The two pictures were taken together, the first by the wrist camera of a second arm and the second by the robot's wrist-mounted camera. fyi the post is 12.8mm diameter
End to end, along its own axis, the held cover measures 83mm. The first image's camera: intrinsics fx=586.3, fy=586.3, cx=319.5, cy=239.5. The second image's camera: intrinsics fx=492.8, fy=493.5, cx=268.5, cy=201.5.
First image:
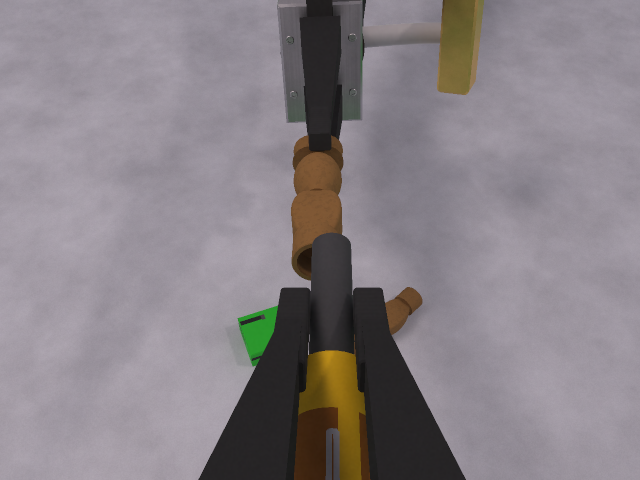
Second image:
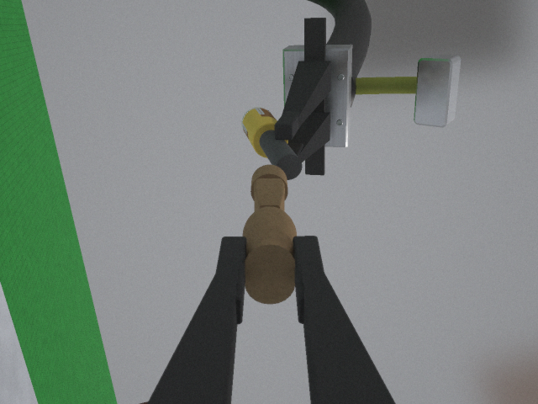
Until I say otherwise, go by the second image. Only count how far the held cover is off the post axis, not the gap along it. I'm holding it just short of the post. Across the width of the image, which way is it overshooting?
To the left.
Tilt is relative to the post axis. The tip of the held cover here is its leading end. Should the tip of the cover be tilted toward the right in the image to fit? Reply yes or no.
no
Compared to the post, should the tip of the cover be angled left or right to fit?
Left.
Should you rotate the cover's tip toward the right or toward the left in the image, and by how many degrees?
Toward the left, 11°
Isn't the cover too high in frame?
No
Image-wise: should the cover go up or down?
Up
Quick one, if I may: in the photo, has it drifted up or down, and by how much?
Down, 5.7 mm
